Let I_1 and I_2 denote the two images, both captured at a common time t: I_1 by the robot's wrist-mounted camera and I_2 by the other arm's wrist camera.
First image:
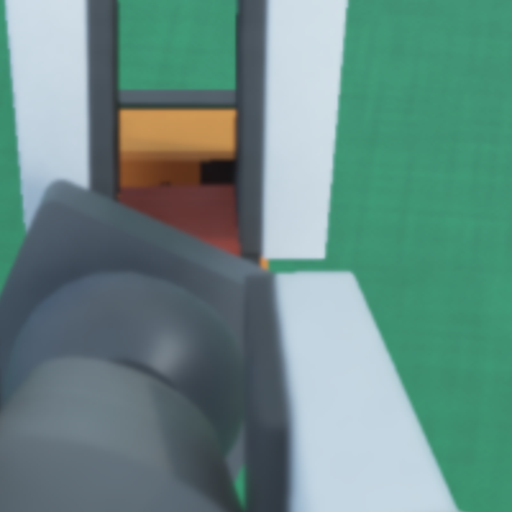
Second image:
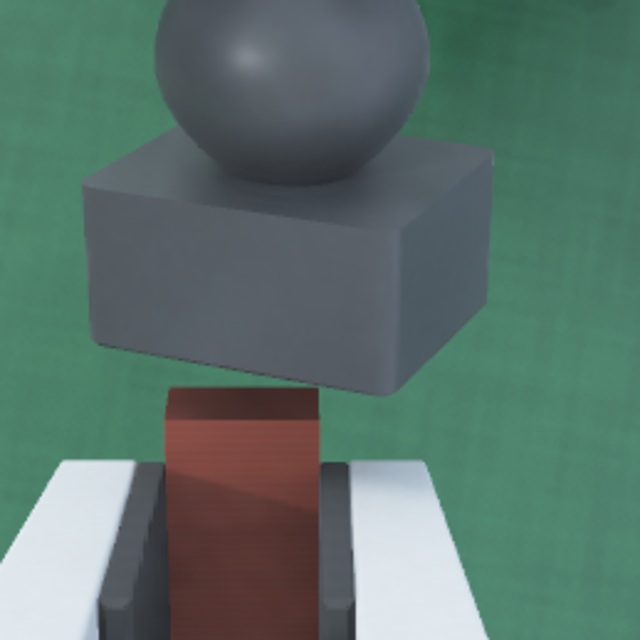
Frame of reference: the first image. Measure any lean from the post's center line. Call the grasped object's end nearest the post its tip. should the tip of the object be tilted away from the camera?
no
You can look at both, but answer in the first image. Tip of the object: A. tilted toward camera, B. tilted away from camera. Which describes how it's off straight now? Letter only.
B
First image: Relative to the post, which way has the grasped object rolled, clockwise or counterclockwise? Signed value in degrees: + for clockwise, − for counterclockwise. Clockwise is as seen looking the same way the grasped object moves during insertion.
25
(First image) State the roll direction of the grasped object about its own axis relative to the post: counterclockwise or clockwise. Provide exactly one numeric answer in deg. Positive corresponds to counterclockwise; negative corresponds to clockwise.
-25
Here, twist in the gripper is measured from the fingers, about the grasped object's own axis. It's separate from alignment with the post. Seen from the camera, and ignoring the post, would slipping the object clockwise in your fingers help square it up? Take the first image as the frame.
No
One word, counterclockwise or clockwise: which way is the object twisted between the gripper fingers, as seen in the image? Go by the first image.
clockwise
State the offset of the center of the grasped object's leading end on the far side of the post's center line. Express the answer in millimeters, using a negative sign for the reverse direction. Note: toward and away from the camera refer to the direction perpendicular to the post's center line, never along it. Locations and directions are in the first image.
2
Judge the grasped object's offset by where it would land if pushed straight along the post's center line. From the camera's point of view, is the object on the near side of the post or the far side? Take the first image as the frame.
The far side.
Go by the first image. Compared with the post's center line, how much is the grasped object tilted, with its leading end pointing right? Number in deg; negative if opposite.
0
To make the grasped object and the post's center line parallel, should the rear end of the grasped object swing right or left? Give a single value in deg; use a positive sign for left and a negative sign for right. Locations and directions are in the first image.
0
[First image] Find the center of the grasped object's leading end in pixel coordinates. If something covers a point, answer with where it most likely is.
(133, 333)
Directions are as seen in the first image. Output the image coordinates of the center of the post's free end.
(176, 291)
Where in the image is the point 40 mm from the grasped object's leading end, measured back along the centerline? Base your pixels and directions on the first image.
(116, 484)
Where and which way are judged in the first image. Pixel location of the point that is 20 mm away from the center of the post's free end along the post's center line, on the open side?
(175, 373)
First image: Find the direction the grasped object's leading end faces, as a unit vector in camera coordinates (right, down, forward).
[-0.04, -0.29, 0.96]
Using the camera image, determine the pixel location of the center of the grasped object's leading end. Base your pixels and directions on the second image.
(292, 322)
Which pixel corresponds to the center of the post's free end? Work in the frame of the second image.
(242, 403)
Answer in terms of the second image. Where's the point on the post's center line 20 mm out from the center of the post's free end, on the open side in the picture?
(237, 95)
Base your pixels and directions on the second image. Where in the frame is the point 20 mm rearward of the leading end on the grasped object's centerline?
(291, 14)
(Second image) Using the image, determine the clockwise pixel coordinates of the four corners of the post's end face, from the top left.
(169, 387), (318, 386), (319, 419), (163, 420)
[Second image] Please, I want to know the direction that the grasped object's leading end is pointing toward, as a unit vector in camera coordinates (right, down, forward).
[0.00, 0.86, 0.51]
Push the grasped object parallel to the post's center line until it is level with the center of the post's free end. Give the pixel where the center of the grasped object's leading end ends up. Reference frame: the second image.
(293, 393)
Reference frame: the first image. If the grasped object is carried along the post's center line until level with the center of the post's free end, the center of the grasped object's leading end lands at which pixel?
(135, 315)
